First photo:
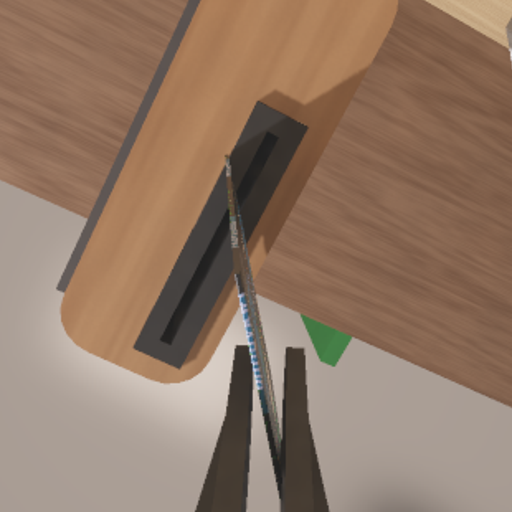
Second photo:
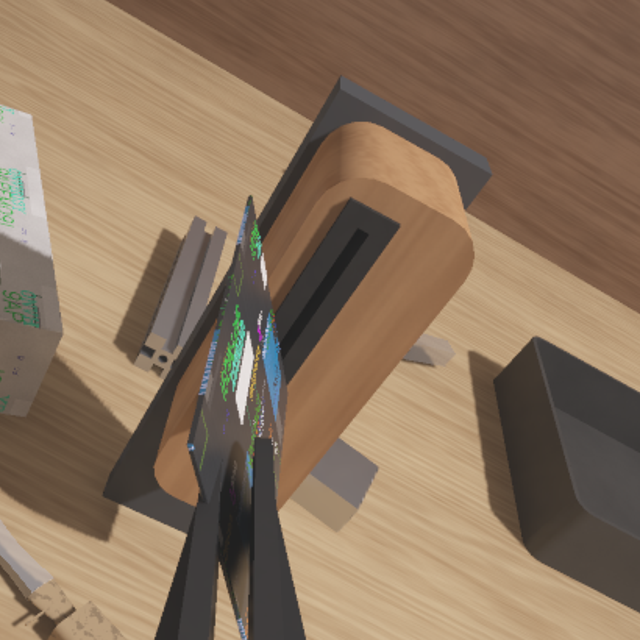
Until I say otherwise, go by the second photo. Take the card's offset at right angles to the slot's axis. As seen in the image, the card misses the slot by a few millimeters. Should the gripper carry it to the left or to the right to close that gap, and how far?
To the right, 7.8 mm
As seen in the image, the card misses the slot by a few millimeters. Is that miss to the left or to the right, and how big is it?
To the left, 7.8 mm
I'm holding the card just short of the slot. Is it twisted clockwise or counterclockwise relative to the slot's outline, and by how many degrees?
Counterclockwise, 38 degrees.
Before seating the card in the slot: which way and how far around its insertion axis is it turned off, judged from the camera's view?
counterclockwise 38°
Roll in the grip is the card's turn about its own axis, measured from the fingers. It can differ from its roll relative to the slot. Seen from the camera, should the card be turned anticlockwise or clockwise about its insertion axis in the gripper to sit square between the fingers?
Clockwise
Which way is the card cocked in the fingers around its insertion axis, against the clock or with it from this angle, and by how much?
Against the clock, 12°
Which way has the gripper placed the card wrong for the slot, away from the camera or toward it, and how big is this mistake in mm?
Toward the camera, 5.4 mm.
